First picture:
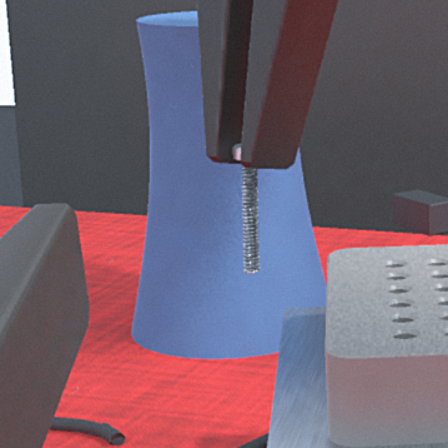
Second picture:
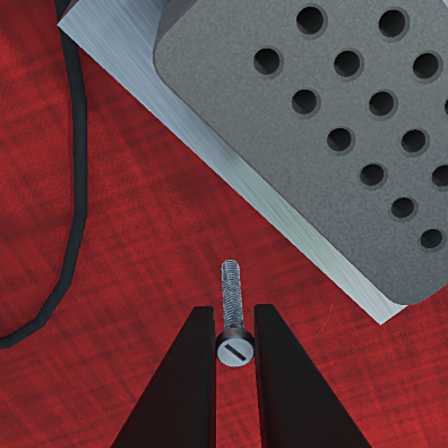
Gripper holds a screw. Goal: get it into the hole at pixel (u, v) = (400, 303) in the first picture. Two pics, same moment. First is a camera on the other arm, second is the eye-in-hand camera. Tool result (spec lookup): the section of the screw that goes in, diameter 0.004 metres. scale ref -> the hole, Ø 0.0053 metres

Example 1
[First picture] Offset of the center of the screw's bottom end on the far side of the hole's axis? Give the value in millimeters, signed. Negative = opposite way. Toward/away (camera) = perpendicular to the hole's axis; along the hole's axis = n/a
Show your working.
The first picture: tip at [251, 271], hole at [400, 303]
The second picture: tip at [230, 266], hole at [372, 176]
Let g be the gap along the axis, d the offset away from the first picture's camera, and s the offset to the right in the first picture
s ≈ -35.3 mm
In the first picture it looks 8.8 mm out along the axis: 0.95 g + 0.3 d + 0.02 s = 8.8
In the second picture it looks 6.6 mm out along the axis: 0.47 g - 0.83 d - 0.31 s = 6.6
Solving: g = 7.1 mm, d = 9.2 mm
Answer: 9.2
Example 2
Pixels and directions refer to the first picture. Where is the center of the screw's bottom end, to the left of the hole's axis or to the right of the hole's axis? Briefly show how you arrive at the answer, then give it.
Tip at [251, 271], hole at [400, 303]
Gap along the axis ≈ 6.9 mm
Pushed straight in, it lands at [253, 298]
Its miss has a component of 147.0 px left
Scale that way ≈ 4.16 px/mm
Offset = 147.0 / 4.16 = 35.3 mm
Answer: left
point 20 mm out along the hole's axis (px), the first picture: [398, 222]
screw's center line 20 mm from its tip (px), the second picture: [233, 318]
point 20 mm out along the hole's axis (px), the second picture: [389, 221]
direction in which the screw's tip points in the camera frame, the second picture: [-0.09, -0.57, 0.82]
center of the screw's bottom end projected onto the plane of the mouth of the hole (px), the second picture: [229, 250]
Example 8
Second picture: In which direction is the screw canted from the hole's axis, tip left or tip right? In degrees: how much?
1° left
